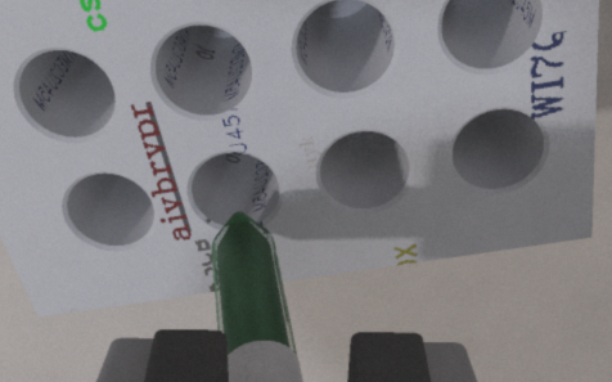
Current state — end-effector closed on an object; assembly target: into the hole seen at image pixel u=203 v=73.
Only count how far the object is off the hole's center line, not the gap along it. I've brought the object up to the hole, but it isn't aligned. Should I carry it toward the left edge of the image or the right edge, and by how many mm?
The left edge, 7.3 mm
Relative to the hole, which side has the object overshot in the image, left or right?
Right
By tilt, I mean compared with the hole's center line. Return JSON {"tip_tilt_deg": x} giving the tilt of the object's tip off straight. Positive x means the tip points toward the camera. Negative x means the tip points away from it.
{"tip_tilt_deg": -2.8}
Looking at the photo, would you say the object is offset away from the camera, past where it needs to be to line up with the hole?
Yes
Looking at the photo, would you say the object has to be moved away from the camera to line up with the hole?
No
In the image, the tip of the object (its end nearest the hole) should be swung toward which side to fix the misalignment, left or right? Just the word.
right
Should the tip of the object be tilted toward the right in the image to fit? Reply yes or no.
yes
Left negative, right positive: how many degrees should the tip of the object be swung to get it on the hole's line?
7.5°
